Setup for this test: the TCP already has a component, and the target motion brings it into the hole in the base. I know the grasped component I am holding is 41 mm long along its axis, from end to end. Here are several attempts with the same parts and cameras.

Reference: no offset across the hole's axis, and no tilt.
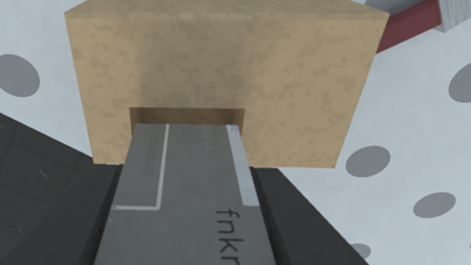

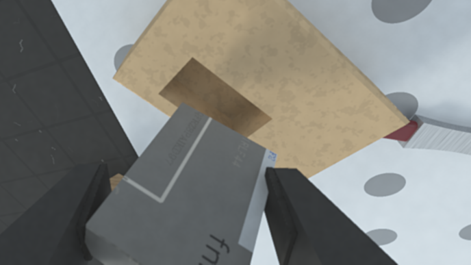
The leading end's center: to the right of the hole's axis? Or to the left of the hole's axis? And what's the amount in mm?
Right, 1.3 mm
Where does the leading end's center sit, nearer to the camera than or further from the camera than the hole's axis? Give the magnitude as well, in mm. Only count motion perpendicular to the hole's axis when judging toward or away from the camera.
Further, 1.8 mm
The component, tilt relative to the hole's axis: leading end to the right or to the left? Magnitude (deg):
Right, 20°
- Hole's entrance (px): (215, 106)
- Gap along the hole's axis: 14.2 mm
